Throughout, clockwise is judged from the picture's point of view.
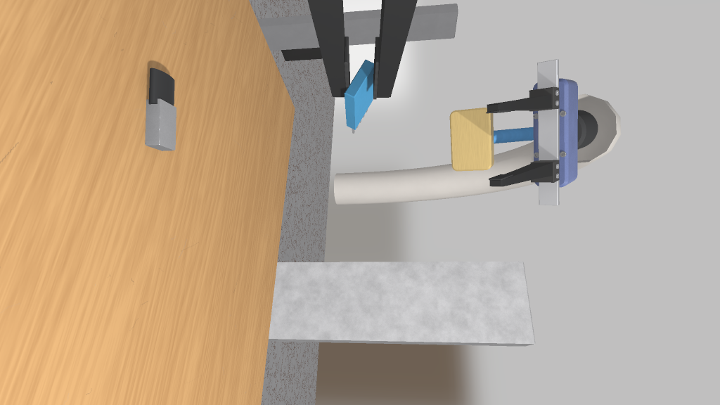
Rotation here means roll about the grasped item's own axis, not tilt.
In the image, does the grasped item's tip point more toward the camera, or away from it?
Away
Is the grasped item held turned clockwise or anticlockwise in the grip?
Clockwise
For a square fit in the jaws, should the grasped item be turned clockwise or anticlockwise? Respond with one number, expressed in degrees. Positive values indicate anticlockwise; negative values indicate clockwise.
+27.8
